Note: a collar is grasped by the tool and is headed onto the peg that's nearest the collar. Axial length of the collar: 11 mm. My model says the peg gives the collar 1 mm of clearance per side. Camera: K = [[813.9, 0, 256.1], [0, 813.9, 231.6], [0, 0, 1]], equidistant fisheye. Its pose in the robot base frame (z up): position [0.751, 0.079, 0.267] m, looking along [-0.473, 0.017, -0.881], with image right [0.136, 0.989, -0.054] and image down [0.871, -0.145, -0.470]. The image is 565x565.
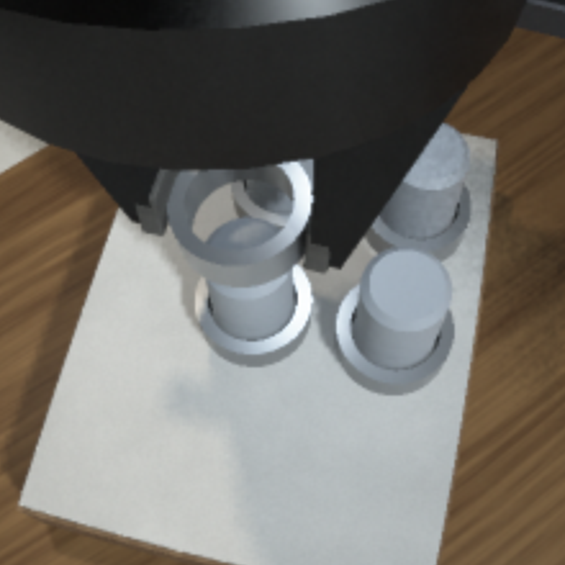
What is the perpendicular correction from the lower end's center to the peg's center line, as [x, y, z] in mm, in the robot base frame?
[1.6, -0.7, 0.0]
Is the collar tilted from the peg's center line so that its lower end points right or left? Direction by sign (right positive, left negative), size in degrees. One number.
4
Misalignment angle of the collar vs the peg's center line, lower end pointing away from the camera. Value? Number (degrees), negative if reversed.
-1
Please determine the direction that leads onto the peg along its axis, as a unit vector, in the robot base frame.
[0.00, 0.00, -1.00]
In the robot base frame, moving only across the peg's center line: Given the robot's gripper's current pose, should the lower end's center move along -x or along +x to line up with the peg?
+x
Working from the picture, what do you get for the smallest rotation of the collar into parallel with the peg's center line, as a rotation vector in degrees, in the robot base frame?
[-4, 1, 0]
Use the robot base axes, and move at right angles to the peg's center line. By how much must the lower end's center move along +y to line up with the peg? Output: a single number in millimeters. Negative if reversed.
-1
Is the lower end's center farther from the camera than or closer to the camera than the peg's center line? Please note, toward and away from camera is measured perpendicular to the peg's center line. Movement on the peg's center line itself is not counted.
farther
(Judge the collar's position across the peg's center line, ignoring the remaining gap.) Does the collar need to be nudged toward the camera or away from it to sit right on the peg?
Toward it
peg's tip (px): (246, 253)
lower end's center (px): (245, 225)
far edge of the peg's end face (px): (241, 220)
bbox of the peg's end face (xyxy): [208, 220, 284, 288]
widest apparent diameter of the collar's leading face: 138 px
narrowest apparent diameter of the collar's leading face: 119 px
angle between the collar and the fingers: 6°
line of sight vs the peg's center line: 27°
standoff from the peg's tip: 11 mm
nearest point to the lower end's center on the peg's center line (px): (243, 231)
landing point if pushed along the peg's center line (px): (248, 247)
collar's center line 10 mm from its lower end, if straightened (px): (242, 203)
